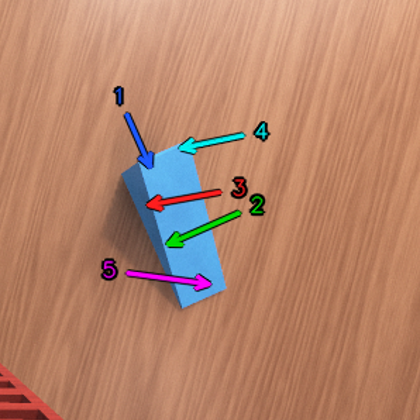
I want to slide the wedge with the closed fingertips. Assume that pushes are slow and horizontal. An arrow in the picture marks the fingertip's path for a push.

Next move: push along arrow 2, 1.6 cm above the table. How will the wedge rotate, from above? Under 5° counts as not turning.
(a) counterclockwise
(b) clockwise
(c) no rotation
b
